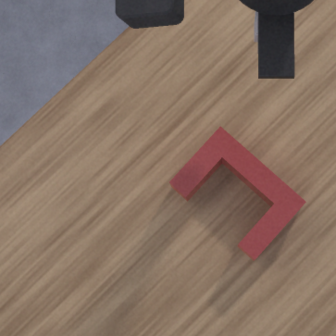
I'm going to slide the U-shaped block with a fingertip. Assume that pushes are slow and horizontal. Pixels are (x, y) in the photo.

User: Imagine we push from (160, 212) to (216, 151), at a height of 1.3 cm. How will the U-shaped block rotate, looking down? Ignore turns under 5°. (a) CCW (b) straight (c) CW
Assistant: c
